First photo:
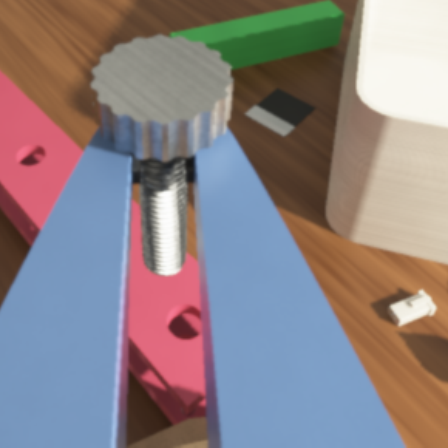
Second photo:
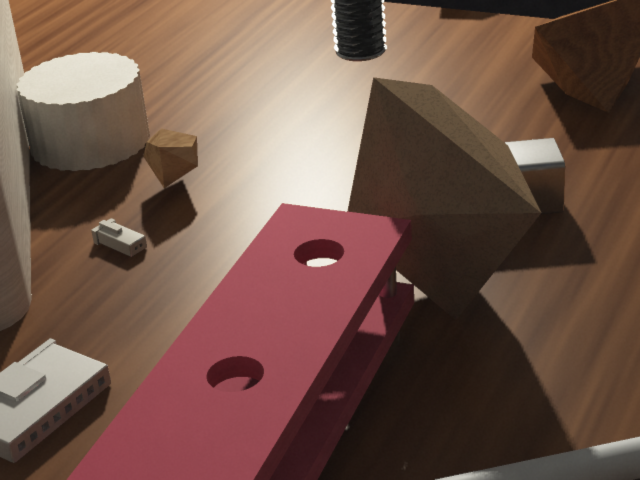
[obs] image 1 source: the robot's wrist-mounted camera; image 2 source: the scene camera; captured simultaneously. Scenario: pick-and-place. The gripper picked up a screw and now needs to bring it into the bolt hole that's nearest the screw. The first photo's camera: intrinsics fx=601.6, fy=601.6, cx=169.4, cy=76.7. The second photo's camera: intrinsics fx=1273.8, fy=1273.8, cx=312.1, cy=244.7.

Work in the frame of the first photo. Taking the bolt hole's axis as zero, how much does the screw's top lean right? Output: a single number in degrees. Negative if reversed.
0
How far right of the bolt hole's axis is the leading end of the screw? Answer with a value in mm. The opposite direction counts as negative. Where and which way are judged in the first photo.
-6.6
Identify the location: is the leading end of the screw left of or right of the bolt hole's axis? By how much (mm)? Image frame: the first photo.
6.6 mm left
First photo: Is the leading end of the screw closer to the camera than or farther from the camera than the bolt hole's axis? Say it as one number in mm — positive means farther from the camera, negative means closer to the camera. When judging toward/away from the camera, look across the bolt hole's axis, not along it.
-12.0
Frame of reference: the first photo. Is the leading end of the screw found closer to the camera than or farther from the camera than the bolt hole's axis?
Closer
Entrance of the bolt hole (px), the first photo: [185, 321]
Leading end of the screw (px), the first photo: [164, 257]
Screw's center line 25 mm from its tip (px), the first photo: [163, 196]
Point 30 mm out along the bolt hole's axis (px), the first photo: [187, 270]
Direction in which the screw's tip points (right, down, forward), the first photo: [0.00, 0.78, 0.62]
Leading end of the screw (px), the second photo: [360, 51]
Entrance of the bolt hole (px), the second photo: [318, 252]
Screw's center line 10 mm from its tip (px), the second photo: [358, 10]
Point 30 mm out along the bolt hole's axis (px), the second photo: [309, 147]
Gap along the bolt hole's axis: 53.9 mm
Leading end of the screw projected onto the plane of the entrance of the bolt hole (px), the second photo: [373, 249]
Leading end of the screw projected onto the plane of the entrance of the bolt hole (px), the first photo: [165, 356]
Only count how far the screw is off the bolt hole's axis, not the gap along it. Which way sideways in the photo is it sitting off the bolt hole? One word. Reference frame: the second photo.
right
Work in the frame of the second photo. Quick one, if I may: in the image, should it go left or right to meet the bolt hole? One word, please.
left
